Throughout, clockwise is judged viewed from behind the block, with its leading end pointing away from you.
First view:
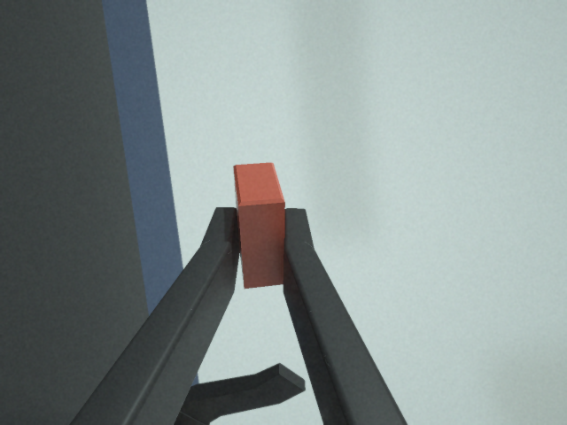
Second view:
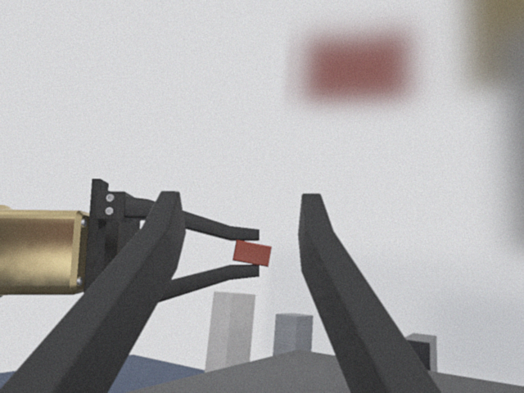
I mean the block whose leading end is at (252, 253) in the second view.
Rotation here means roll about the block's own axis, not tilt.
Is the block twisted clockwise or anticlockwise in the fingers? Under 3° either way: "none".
anticlockwise
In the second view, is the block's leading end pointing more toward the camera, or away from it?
toward
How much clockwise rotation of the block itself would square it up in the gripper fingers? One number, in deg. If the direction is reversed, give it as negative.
10
